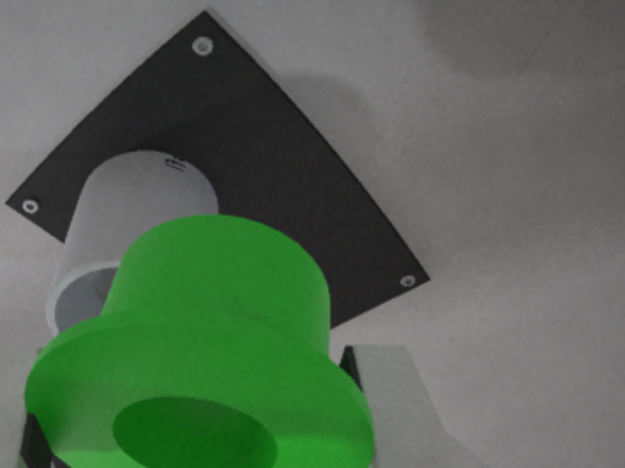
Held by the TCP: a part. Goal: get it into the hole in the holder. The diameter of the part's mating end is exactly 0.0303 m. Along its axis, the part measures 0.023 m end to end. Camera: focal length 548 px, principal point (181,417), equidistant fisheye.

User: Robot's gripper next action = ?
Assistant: Swing the part's back end 7° right, pivoting on its leading end. Move the part 14.7 mm left and 29.3 mm farther from the camera. Then push it straight in.

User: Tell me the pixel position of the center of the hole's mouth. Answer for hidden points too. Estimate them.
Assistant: (130,324)

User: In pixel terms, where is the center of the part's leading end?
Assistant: (221,301)

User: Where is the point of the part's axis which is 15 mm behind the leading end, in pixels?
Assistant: (205,387)

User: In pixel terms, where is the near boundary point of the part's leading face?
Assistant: (238,217)

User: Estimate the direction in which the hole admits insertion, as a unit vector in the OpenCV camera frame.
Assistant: [0.05, -0.84, 0.54]

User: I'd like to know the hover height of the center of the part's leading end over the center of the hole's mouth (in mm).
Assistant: 20.5

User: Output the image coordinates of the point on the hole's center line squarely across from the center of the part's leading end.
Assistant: (117,407)

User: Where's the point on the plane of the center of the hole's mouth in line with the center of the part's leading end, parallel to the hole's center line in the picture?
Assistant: (221,216)
